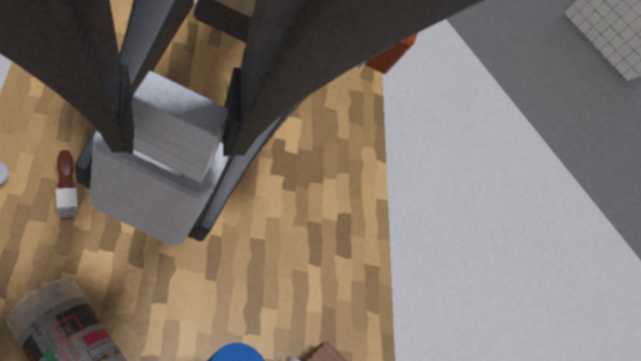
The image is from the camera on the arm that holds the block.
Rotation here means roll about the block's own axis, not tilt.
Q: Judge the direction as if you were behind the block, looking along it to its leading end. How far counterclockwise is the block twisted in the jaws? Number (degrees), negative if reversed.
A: -25
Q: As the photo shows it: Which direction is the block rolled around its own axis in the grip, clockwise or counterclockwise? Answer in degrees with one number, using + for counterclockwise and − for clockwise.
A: -25
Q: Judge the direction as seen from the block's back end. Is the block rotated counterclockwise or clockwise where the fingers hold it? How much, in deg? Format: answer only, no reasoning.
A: 25° clockwise
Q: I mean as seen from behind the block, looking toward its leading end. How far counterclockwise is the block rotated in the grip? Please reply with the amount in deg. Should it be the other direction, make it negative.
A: -25
